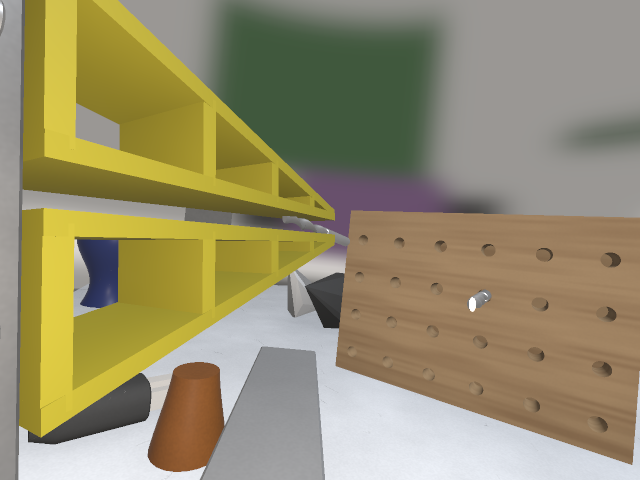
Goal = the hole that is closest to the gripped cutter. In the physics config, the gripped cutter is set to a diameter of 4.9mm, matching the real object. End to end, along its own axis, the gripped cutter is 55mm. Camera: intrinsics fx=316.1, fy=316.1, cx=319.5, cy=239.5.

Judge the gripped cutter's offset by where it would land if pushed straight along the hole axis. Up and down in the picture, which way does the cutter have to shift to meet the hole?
Up
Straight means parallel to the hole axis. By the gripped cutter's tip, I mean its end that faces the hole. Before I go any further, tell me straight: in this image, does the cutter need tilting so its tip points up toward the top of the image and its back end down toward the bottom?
Yes
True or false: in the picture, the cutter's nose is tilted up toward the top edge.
False
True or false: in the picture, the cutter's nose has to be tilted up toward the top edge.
True
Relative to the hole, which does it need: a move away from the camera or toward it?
toward
